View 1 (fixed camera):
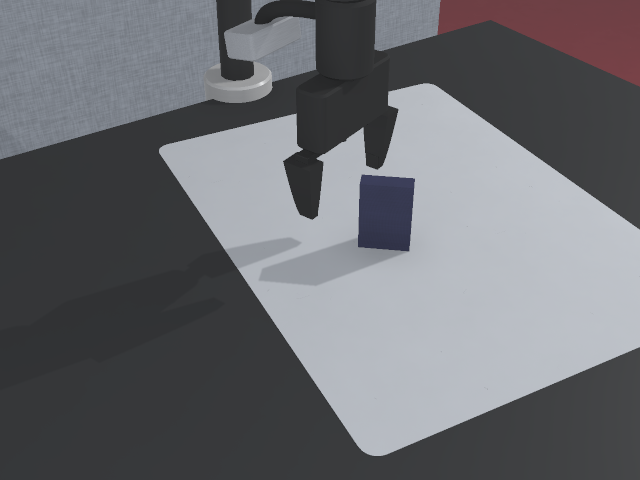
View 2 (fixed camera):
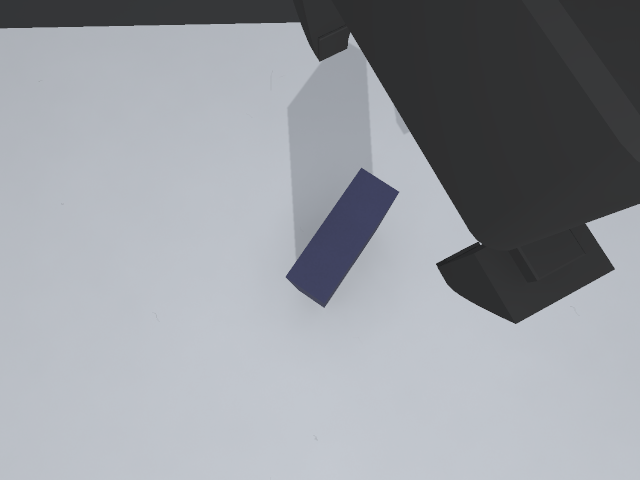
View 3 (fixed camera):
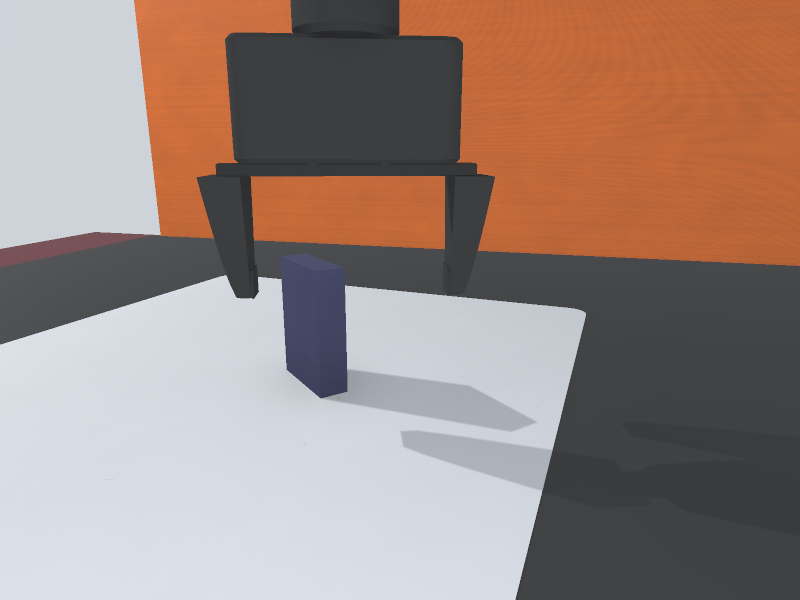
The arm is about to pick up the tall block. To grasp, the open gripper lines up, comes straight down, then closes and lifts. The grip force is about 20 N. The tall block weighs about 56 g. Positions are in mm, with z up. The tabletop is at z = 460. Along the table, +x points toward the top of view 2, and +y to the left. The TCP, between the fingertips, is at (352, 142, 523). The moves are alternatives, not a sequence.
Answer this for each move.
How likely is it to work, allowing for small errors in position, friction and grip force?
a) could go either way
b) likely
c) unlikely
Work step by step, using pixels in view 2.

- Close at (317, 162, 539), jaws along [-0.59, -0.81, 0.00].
Open fingertips: (235, 150) and (458, 306)
Their height above the table: 79 mm
Way in: clear.
Between the pads: nothing. They close 6 mm short of it.
Answer: c

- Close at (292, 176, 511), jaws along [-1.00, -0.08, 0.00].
Open fingertips: (298, 185) and (315, 425)
Their height above the table: 51 mm
Way in: clear.
The fingers overlap it by 21 mm from their tips.
They meet a corner or a slope.
That's too steep for friction to hold.
Answer: c
